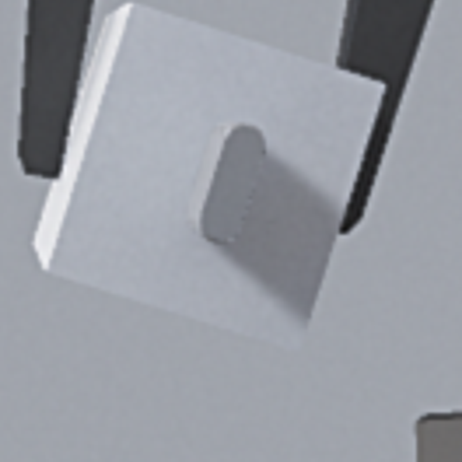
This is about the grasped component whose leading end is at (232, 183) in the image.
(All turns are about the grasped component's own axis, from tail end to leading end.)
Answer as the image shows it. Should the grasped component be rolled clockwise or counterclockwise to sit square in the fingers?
Counterclockwise

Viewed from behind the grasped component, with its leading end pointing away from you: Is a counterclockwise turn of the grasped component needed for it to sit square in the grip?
No

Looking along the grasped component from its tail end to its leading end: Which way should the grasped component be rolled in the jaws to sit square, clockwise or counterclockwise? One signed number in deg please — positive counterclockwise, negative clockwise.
-7

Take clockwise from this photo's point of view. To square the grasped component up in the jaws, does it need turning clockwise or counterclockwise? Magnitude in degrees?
Counterclockwise, 7 degrees
